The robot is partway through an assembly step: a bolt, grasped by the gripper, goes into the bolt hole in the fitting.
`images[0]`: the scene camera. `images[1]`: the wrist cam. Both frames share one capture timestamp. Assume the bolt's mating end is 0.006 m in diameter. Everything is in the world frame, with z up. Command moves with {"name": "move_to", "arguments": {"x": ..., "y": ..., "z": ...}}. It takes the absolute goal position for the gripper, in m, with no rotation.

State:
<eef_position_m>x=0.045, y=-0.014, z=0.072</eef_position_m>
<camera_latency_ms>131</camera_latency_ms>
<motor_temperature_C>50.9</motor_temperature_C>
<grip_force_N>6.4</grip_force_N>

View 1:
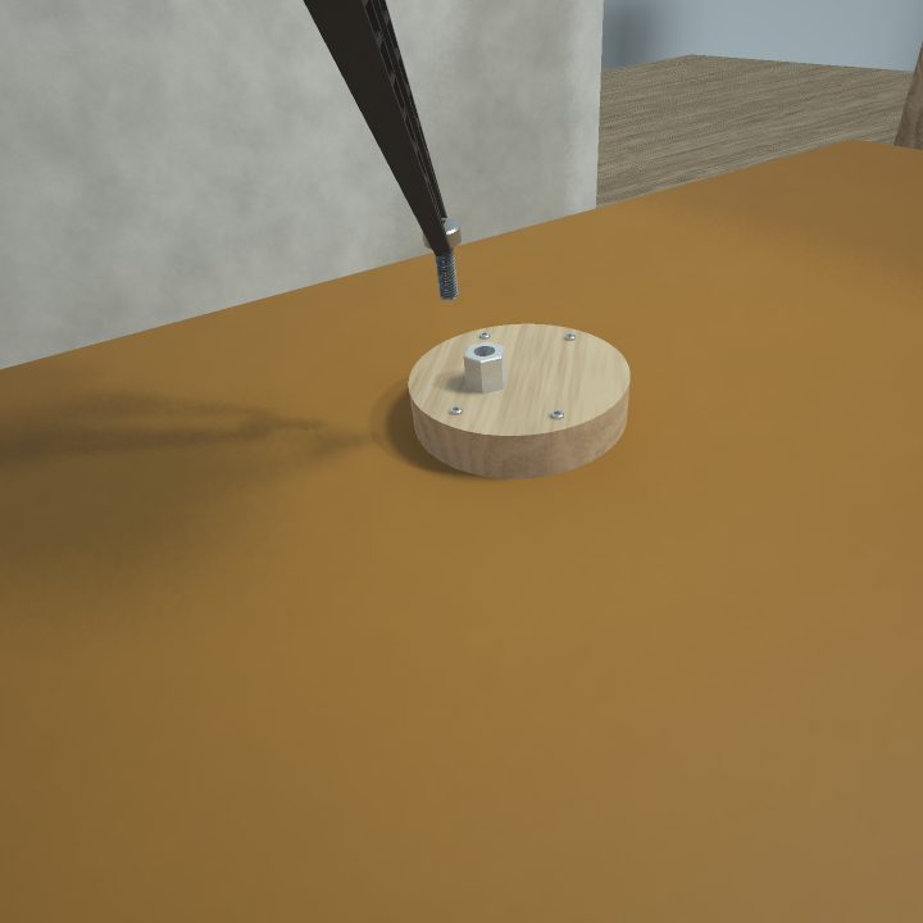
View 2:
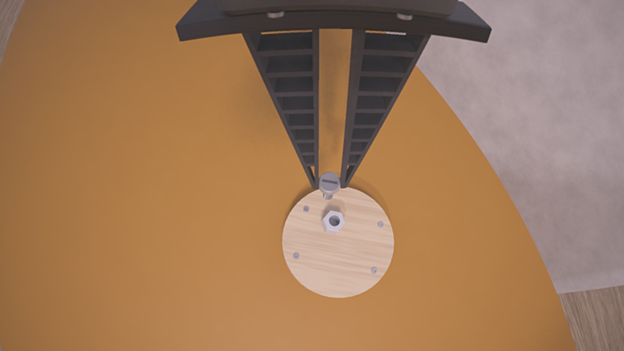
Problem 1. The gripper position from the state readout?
x=0.045, y=-0.014, z=0.072
